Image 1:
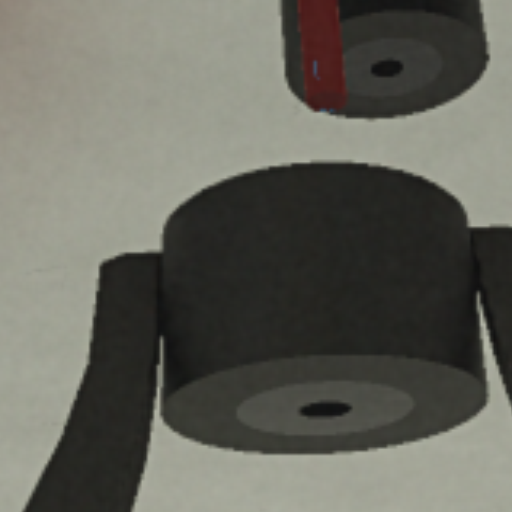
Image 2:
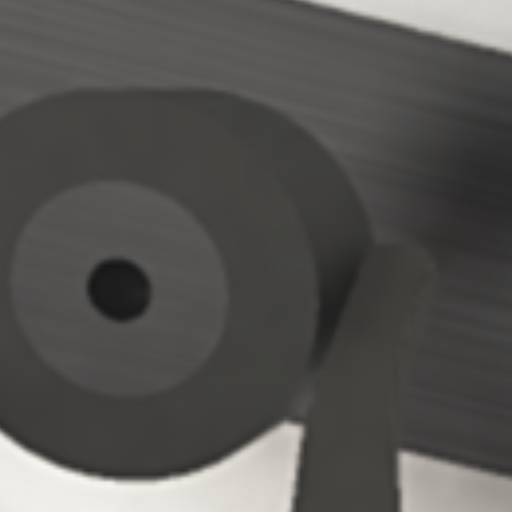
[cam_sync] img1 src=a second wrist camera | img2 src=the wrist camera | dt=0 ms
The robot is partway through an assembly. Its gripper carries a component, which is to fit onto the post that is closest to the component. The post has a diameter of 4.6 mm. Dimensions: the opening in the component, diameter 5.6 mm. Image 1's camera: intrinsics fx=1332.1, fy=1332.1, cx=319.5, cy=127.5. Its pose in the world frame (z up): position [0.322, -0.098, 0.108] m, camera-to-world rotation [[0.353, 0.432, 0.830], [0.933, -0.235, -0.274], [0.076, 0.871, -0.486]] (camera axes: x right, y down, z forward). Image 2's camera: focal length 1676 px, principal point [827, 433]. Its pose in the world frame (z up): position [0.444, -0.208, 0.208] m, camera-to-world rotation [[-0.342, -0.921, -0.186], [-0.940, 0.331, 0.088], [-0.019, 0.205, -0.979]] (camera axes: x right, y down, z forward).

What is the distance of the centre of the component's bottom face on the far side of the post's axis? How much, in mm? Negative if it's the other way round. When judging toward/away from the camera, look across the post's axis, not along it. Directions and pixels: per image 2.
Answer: -4.4

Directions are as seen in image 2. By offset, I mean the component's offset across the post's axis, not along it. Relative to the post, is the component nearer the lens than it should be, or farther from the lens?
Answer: Nearer

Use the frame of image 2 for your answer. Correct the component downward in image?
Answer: Yes

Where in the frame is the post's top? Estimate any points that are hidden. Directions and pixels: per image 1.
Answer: [326, 102]

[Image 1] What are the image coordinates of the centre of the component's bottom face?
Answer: [315, 229]

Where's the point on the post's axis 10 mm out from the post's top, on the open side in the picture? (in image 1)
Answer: [334, 182]

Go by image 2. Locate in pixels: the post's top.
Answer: [232, 322]

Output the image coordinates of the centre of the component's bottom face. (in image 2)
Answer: [205, 264]

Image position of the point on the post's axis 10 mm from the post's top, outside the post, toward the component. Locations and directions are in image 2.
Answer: [195, 336]

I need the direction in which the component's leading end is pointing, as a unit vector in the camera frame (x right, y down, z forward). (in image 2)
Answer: [-0.01, -0.20, 0.98]

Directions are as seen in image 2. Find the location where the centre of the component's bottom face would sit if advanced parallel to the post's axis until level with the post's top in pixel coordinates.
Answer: [249, 252]

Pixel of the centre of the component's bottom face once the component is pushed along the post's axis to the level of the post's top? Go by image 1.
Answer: [307, 135]
